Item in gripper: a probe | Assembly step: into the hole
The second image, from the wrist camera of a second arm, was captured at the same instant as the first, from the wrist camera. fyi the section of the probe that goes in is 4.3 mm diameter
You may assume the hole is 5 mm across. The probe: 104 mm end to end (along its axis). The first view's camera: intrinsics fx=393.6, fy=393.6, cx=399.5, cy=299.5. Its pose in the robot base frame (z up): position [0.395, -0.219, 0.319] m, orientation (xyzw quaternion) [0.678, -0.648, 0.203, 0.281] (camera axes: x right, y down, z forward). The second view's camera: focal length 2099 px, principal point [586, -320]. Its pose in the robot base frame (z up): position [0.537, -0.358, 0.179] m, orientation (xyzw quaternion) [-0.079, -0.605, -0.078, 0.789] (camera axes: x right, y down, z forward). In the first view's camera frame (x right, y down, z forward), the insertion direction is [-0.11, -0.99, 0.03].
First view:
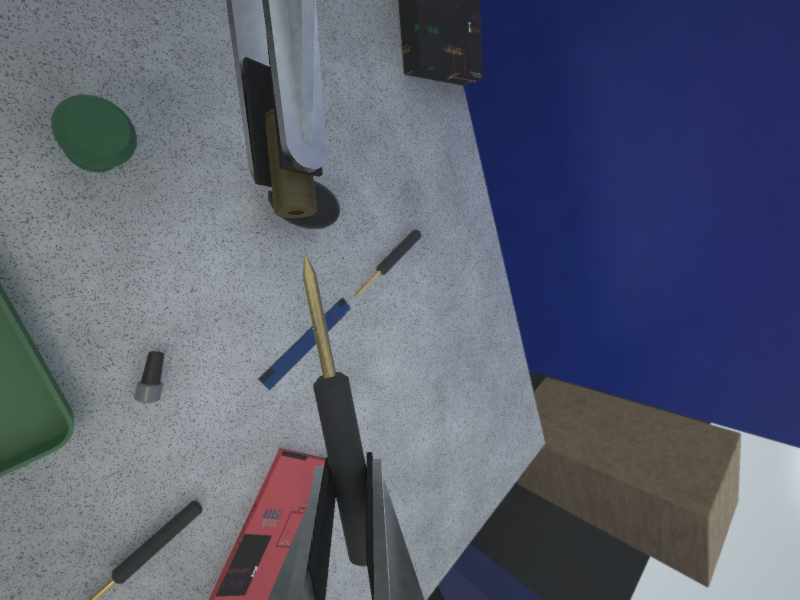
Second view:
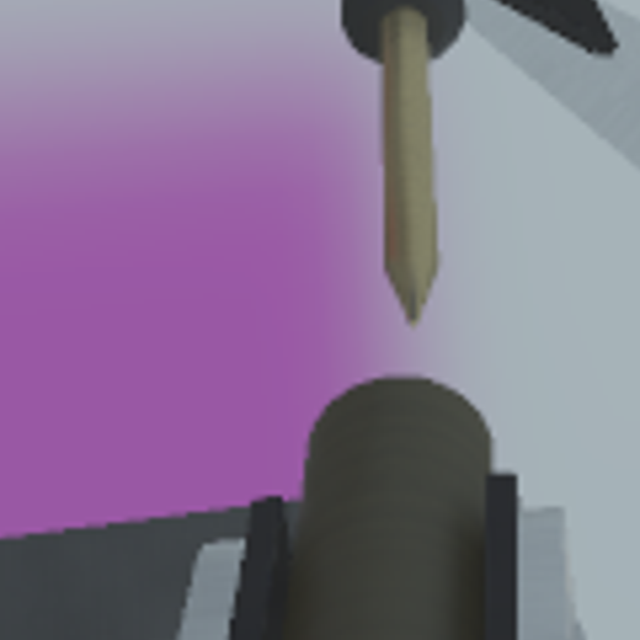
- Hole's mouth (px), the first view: [296, 212]
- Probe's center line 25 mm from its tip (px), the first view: [320, 332]
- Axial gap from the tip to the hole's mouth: 13.3 mm
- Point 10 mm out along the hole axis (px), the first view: [299, 244]
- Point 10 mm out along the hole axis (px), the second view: [406, 366]
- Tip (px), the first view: [305, 254]
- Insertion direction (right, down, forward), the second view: [0.04, 0.28, -0.96]
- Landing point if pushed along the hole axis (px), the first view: [300, 212]
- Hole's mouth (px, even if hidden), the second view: [400, 452]

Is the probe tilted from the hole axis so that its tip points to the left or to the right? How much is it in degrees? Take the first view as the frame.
Left, 6 degrees

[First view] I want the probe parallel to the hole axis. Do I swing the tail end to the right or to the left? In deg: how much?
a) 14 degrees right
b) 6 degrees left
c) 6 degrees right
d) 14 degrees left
b

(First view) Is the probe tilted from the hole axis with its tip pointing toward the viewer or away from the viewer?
Toward

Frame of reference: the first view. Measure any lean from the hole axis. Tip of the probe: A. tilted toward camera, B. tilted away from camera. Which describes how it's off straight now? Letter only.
A
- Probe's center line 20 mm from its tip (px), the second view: [408, 158]

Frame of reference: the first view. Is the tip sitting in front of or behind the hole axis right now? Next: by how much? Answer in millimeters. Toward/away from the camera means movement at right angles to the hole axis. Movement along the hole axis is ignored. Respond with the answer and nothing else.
Behind, 0.3 mm
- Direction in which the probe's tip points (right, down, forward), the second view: [0.10, 0.41, -0.91]
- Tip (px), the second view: [413, 323]
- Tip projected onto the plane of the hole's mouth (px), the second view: [406, 434]

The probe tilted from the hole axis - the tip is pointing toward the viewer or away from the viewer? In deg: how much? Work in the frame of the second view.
Away, 8 degrees
